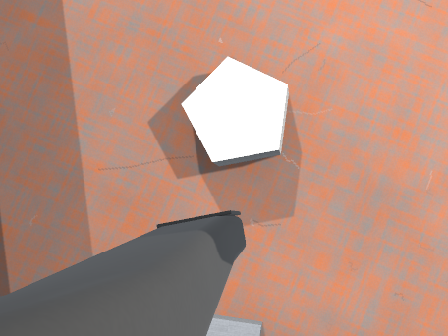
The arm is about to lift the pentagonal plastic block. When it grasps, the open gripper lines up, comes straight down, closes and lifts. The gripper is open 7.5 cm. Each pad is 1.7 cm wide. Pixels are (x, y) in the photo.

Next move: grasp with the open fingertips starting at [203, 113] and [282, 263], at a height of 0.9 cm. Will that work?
No.
